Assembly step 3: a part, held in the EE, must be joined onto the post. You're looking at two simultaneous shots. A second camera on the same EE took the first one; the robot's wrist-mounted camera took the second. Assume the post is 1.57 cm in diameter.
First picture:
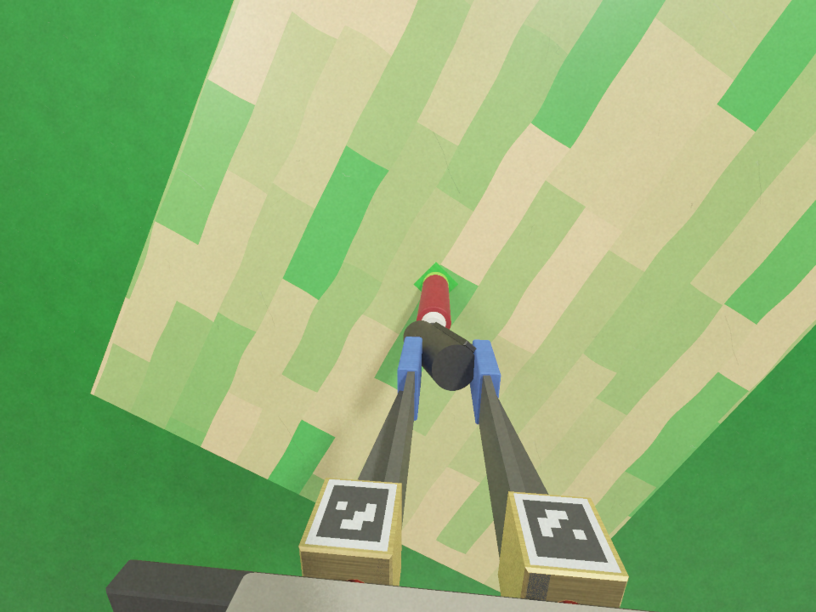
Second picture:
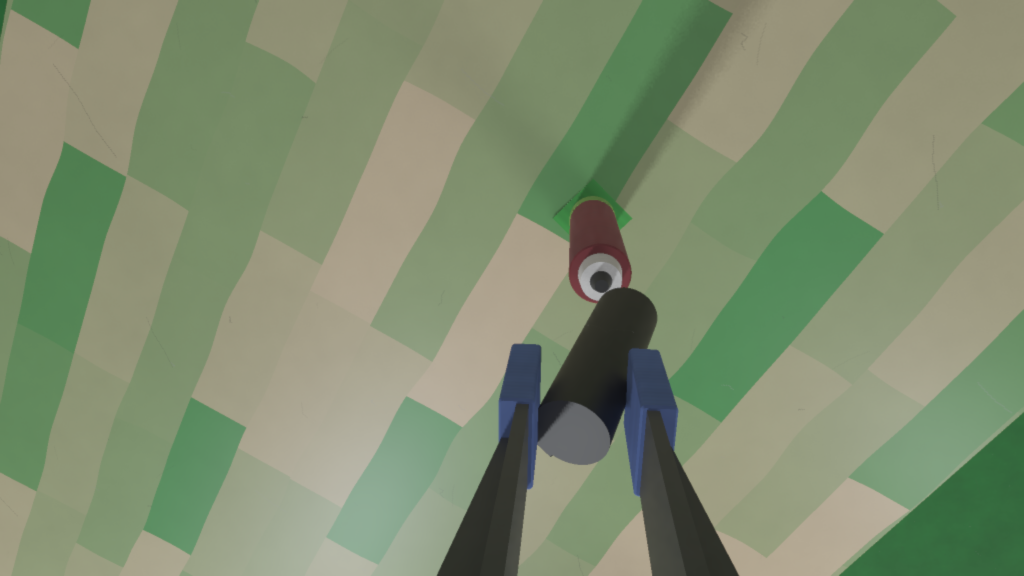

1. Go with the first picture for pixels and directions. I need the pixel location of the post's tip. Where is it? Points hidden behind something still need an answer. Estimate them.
(433, 331)

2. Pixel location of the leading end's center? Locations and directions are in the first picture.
(419, 337)

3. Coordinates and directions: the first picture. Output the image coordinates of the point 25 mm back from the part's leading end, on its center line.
(432, 348)

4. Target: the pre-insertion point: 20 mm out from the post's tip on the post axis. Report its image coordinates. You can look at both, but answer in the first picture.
(432, 345)

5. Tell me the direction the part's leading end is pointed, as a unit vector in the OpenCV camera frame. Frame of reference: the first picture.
[-0.21, -0.13, 0.97]

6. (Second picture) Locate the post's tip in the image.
(601, 286)

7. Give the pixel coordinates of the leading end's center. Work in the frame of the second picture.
(626, 314)

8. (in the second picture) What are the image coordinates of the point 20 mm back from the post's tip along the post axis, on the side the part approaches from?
(604, 306)

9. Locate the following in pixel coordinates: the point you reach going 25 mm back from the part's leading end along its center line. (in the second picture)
(605, 358)

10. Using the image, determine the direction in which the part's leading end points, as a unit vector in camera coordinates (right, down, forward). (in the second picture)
[0.37, -0.46, 0.80]

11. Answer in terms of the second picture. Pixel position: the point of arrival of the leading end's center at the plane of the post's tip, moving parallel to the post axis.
(622, 296)

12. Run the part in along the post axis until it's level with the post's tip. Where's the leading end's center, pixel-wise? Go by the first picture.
(421, 326)

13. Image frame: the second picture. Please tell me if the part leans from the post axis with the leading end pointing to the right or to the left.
right

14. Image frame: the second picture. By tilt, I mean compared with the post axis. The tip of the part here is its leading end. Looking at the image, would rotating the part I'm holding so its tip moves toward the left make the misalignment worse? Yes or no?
No

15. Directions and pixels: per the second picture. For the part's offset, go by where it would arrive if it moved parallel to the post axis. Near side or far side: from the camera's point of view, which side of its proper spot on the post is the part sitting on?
Far side

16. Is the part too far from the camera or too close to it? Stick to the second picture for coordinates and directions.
Too far from the camera, by 4.9 mm.

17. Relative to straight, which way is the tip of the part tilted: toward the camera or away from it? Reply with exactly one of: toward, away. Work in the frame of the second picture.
toward

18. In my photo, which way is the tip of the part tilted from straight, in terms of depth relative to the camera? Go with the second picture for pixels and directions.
Toward the camera
